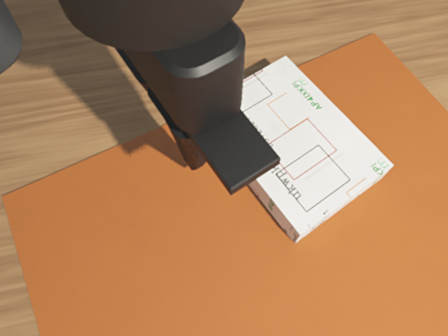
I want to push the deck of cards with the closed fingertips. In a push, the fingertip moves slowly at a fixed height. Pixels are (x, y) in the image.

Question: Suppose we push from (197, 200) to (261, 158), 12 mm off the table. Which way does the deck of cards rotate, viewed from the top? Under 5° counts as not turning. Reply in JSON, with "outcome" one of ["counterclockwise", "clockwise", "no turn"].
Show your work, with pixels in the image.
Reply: In the image, it goes mostly right.
The center of mass is at (289, 142).
The push's line passes through the center of mass.
Pushing right, through the center of mass, slides it with almost no turn.
Answer: {"outcome": "no turn"}
